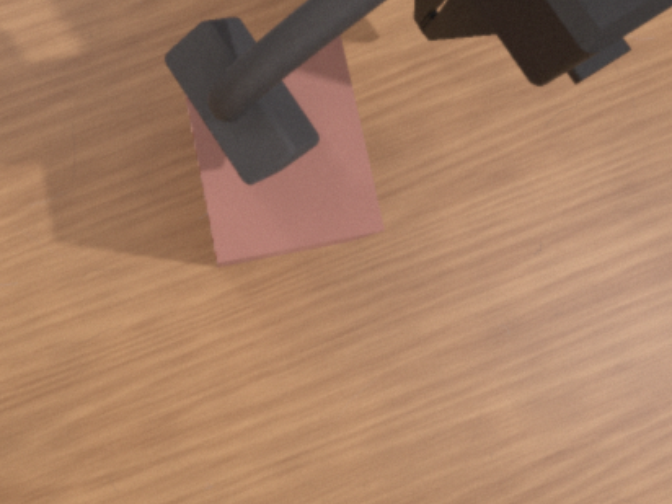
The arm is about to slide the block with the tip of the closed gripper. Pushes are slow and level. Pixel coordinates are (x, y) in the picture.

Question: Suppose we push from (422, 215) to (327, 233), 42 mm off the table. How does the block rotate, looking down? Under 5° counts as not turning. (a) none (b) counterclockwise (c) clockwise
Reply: c
